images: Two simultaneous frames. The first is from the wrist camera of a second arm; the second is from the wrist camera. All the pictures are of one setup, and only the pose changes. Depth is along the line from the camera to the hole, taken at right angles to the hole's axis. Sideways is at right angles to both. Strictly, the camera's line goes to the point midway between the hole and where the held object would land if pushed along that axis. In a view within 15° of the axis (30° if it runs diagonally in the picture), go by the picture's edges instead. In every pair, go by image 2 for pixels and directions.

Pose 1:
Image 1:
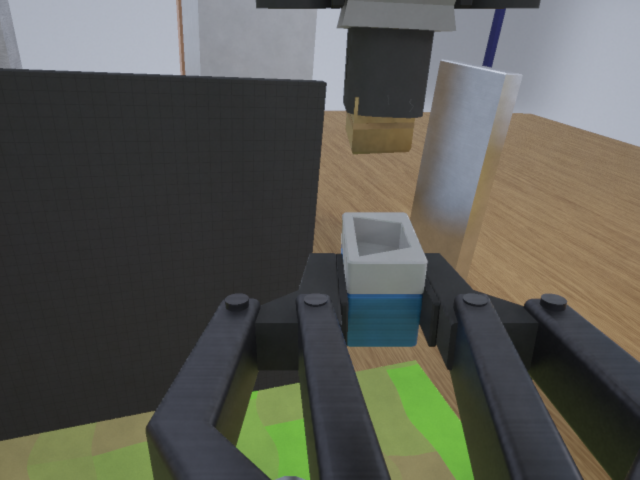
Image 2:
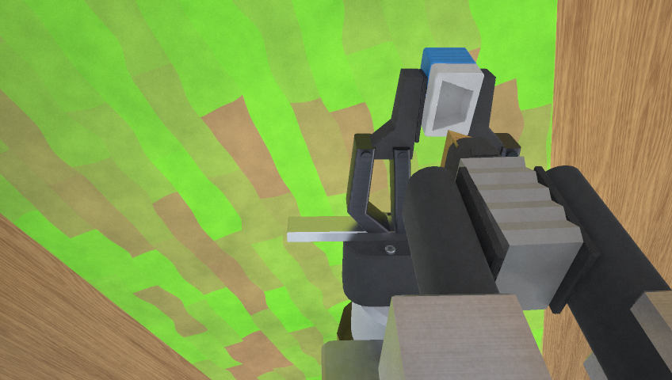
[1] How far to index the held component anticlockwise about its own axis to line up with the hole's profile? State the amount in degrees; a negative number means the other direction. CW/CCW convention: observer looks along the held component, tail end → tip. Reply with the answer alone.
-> 0
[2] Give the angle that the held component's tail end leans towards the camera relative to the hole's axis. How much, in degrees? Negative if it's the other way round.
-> +1
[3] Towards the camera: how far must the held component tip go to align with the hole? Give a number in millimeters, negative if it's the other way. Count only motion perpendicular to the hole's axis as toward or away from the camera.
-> +2.7
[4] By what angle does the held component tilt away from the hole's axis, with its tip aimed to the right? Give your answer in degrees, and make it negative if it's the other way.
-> -4
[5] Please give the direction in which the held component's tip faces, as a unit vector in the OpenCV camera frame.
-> [-0.08, -0.62, 0.78]

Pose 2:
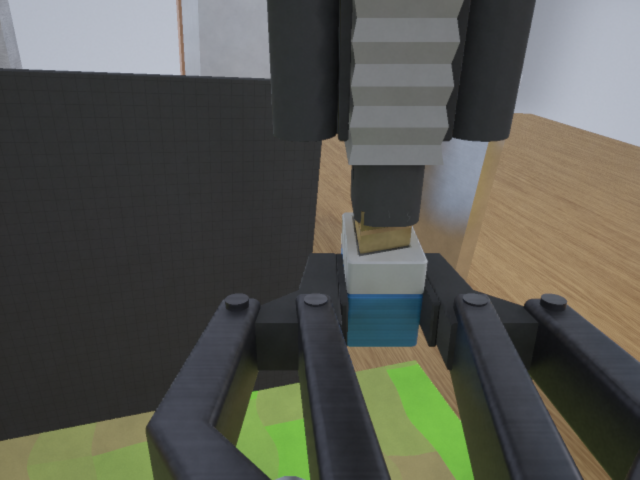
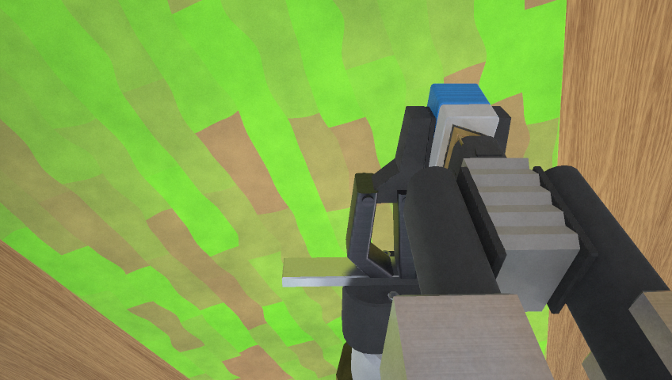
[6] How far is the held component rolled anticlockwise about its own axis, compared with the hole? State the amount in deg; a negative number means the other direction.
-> 0
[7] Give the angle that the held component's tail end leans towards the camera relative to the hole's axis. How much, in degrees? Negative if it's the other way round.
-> 0
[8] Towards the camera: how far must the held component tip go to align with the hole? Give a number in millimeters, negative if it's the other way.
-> 0.0
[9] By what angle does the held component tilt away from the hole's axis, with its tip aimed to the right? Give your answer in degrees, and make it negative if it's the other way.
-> 0
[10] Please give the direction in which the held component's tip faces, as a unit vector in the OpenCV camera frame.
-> [-0.03, -0.66, 0.75]

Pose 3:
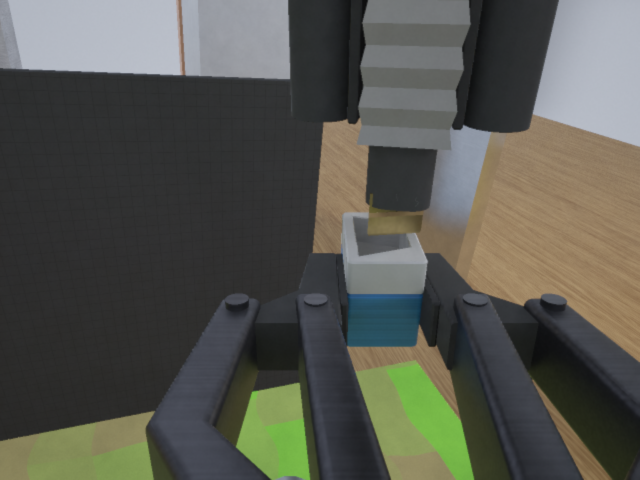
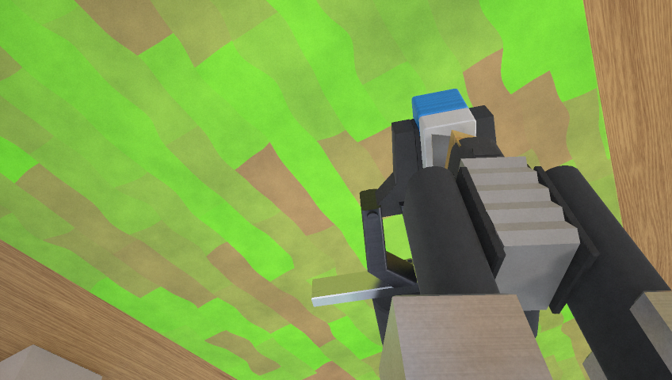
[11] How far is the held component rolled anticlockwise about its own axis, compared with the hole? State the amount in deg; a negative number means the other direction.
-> -10
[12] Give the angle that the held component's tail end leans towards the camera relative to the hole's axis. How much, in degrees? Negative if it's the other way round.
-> 0
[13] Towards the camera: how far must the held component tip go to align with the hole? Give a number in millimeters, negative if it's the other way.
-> -1.0
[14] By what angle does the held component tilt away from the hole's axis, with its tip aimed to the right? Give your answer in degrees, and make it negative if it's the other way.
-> -1
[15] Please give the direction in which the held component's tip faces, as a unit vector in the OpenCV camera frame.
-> [-0.04, -0.62, 0.78]

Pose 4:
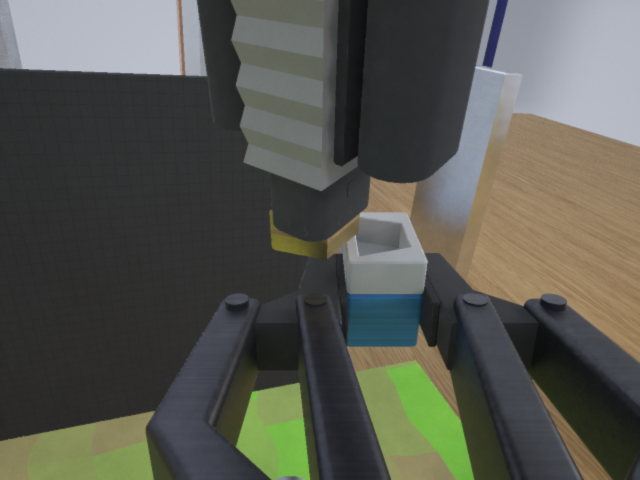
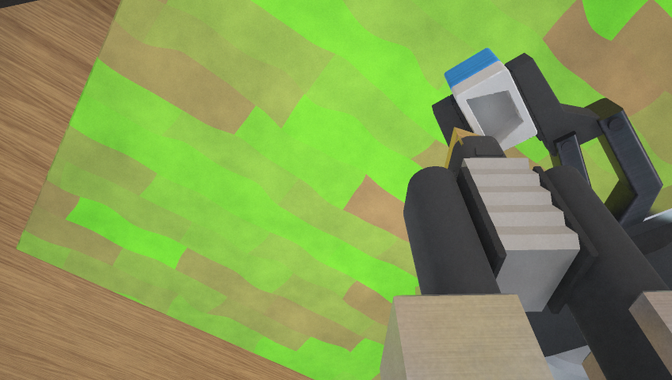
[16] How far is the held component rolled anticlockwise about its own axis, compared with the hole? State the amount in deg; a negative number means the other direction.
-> -36
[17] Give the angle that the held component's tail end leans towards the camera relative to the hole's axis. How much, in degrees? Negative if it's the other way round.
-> -9
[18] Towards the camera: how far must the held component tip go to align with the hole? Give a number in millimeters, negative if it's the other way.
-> +5.5
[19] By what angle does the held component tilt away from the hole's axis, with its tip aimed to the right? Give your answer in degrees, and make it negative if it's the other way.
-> -1
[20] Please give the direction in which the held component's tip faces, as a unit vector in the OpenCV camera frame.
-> [-0.03, -0.66, 0.75]
